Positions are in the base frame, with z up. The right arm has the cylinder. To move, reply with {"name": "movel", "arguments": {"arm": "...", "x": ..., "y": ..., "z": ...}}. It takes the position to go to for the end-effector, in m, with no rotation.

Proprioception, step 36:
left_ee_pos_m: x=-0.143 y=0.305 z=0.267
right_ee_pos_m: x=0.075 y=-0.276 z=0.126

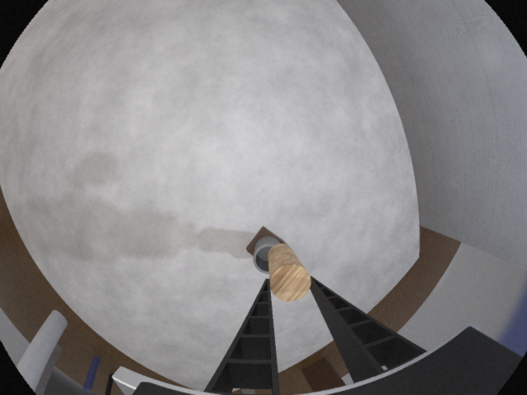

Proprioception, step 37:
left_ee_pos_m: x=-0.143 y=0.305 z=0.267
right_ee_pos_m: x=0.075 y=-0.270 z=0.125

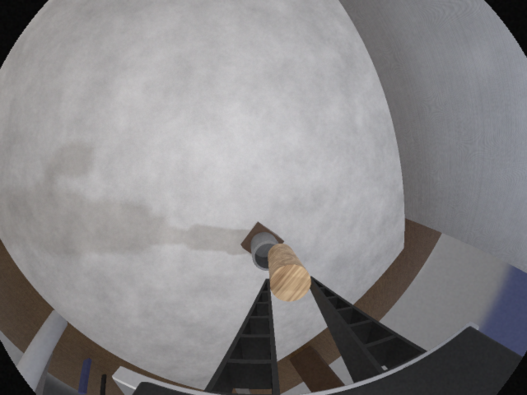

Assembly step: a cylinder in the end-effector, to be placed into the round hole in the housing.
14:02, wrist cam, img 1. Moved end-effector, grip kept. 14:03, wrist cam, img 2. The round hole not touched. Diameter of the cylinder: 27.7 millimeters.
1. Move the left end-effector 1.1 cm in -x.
{"name": "movel", "arguments": {"arm": "left", "x": -0.154, "y": 0.305, "z": 0.267}}
